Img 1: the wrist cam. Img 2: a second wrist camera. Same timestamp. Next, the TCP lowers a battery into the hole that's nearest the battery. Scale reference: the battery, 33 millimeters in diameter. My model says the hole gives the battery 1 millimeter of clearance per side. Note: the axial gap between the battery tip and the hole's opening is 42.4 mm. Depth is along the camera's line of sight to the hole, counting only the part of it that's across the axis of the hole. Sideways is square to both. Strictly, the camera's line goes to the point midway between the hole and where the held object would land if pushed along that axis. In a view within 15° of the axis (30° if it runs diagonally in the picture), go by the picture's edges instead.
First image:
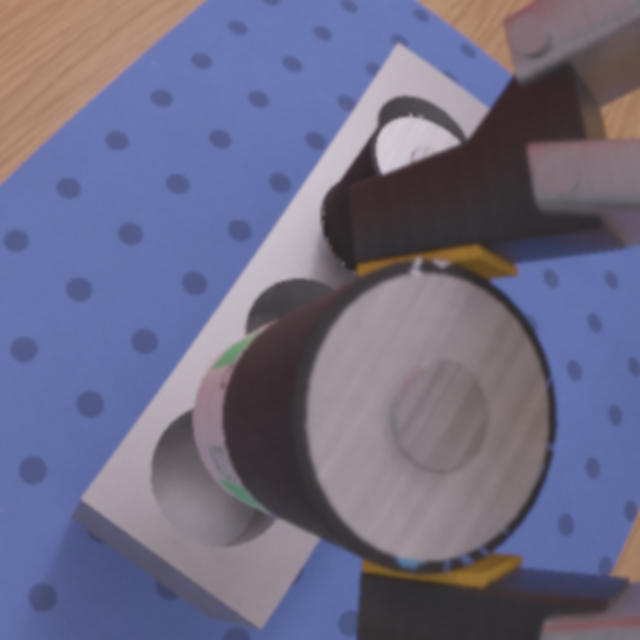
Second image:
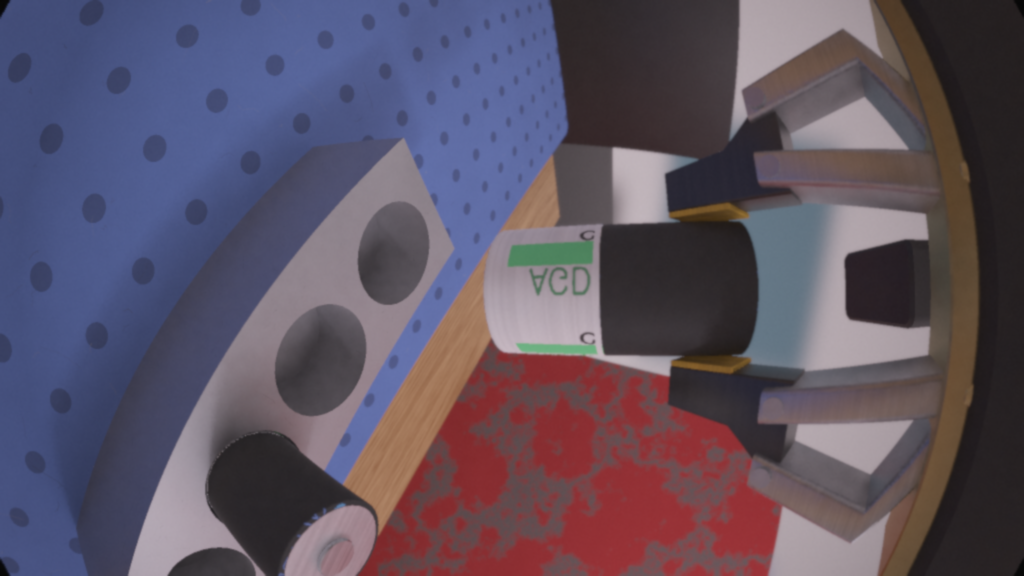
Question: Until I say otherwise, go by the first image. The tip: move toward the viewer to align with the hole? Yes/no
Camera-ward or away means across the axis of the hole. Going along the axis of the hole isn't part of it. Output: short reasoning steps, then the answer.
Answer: The first image: tip at [280, 419], hole at [222, 474]
The second image: tip at [508, 291], hole at [397, 253]
Let g be the gap along the axis, d the offset away from the first image's camera, and s the offset downward in the first image
s ≈ -3.1 mm
In the first image it looks 14.4 mm out along the axis: 0.28 g + 0.96 d + 0.03 s = 14.4
In the second image it looks 31.1 mm out along the axis: 0.74 g - 0.57 d - 0.36 s = 31.1
Solving: g = 42.6 mm, d = 2.7 mm
Final answer: Yes
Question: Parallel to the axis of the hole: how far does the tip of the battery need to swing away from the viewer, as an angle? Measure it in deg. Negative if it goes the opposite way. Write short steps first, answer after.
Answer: Tip at [280, 419]
50 mm back along its center line: [395, 417]
If it were straight, that would be at [407, 328]
The difference has a component of 52.6 px toward the viewer
At about 6.89 px/mm, that's 52.6 / 6.89 = 7.6 mm
Its back end leans asin(7.6 / 50) = 9° that way, so its tip points away from the viewer
Final answer: -9
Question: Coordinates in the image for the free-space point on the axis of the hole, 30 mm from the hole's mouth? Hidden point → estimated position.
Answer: [259, 452]
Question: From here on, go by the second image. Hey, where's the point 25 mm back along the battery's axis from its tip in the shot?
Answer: [600, 290]
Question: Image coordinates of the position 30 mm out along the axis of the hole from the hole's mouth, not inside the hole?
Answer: [473, 269]
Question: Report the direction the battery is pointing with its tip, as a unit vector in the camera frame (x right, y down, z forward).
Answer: [-0.94, 0.02, 0.35]
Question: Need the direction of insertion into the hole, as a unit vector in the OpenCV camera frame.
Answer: [-0.90, -0.20, 0.39]
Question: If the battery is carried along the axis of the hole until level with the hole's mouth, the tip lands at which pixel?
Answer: [393, 265]
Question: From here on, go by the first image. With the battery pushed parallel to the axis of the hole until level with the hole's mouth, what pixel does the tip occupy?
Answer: [223, 457]
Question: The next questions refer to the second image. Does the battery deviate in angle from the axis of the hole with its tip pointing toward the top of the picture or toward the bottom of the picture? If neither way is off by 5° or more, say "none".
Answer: Down
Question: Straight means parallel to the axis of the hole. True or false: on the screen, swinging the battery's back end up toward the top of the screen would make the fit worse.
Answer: True
